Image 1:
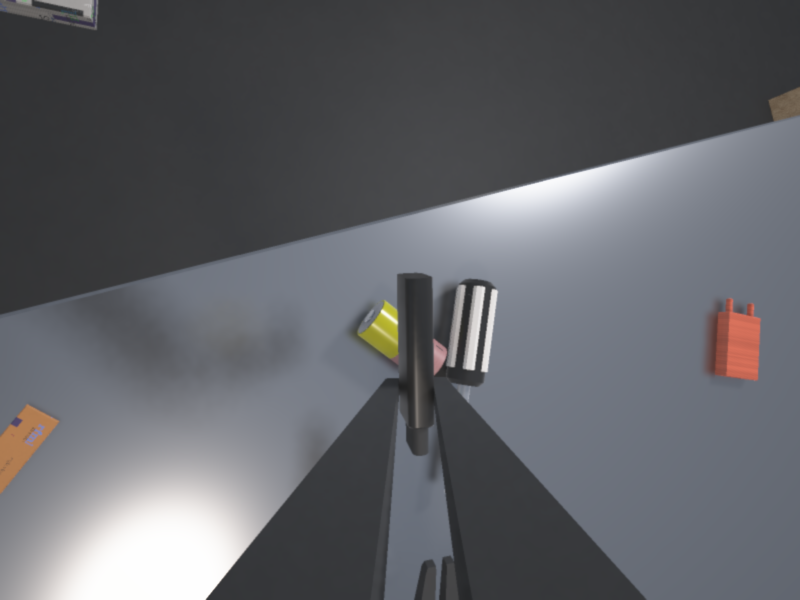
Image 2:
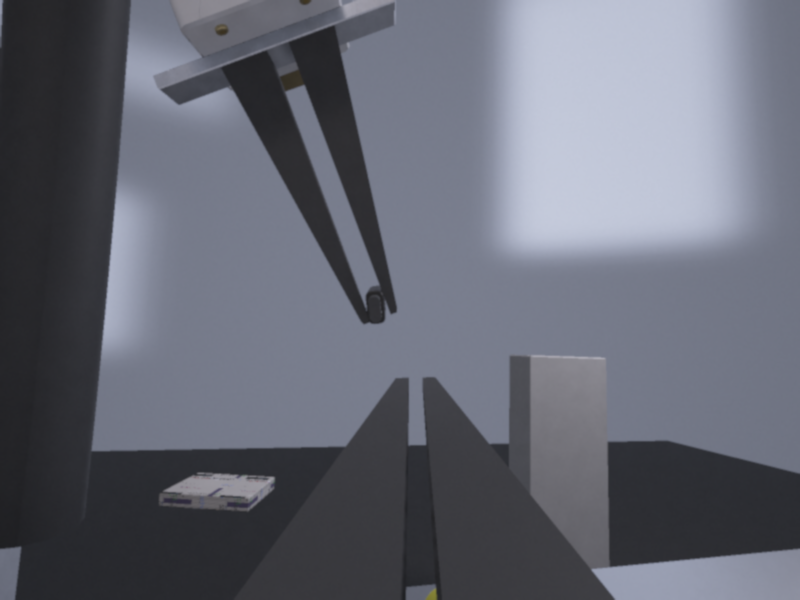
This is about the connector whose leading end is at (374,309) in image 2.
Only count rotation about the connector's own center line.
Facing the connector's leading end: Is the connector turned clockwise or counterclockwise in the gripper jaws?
Clockwise
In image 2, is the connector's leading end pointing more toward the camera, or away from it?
Toward
